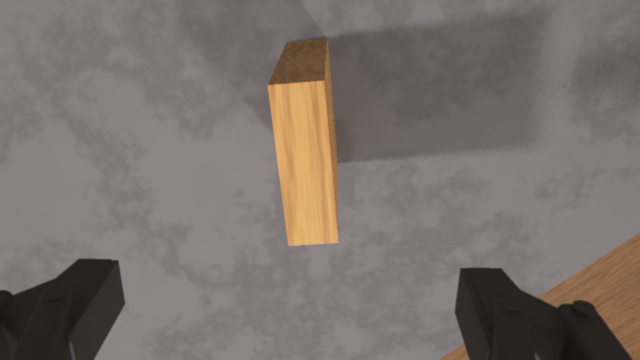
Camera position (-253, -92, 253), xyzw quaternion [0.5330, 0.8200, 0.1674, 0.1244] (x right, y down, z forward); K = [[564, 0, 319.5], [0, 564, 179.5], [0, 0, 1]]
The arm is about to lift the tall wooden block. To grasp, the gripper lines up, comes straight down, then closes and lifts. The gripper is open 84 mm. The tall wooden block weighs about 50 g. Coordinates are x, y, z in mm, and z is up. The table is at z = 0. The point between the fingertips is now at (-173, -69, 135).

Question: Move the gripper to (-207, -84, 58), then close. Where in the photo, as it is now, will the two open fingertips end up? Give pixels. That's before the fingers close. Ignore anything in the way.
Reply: (181, 67) and (421, 71)

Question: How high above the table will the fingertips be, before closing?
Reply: 58 mm

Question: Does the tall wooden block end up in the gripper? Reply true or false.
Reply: true

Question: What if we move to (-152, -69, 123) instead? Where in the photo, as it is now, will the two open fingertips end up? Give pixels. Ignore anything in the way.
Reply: (116, 316) and (411, 324)

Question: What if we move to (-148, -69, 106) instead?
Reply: (133, 289) and (399, 295)

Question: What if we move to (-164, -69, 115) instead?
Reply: (137, 266) and (428, 272)

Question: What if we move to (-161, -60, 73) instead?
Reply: (197, 217) and (429, 222)

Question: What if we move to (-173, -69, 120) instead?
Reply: (140, 251) and (446, 258)

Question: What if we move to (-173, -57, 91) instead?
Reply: (204, 218) and (463, 224)

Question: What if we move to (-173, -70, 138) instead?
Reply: (114, 289) and (457, 297)
